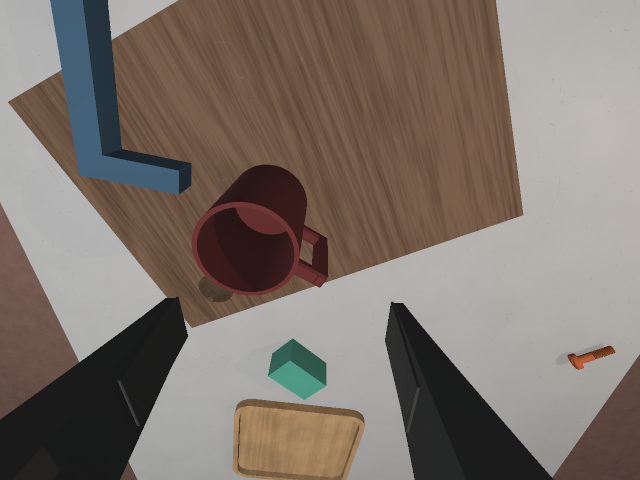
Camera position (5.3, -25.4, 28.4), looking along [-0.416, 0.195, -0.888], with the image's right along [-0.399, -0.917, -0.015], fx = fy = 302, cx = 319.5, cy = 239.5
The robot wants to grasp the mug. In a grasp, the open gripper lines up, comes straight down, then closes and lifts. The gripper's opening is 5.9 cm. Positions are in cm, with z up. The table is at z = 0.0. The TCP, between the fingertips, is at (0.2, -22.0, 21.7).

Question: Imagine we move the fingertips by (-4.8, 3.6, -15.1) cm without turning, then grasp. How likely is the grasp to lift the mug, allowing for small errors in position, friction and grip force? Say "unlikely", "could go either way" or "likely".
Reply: likely
